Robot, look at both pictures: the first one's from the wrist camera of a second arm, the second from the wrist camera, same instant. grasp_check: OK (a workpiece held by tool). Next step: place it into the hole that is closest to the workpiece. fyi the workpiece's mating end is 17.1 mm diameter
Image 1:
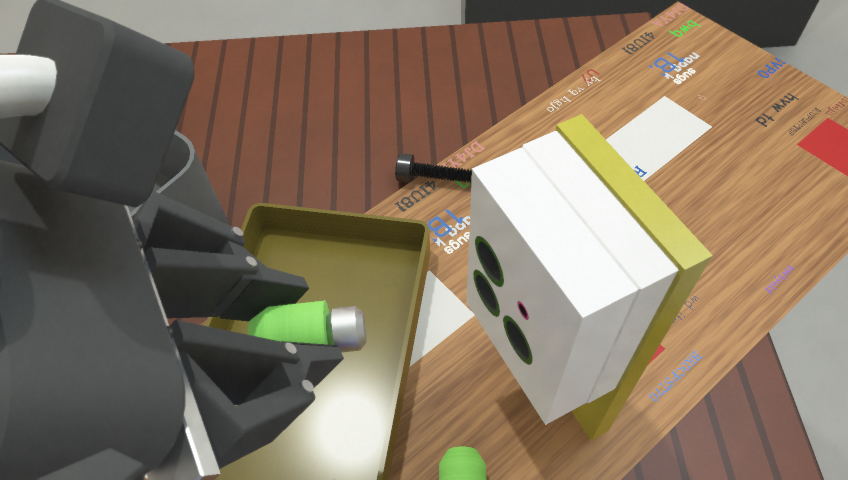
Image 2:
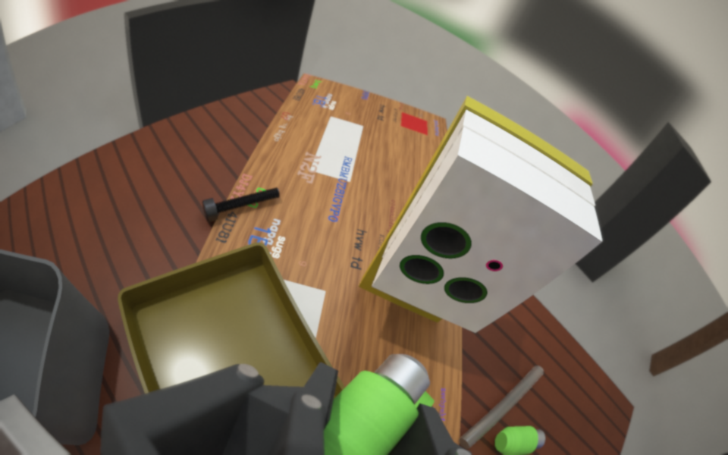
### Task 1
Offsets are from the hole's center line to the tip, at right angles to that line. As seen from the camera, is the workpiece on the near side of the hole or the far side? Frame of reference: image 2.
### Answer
far
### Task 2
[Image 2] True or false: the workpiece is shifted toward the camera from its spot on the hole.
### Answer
False
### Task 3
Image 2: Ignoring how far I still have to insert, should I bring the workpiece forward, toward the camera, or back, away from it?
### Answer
I should bring it forward.
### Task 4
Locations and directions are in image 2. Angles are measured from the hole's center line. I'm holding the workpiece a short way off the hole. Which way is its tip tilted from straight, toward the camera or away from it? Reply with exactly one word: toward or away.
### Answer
away
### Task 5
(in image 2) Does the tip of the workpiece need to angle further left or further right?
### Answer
Further left
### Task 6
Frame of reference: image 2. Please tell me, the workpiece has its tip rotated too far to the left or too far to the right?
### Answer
Too far to the right.
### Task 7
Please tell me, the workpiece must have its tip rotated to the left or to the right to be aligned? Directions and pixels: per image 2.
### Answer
To the left.
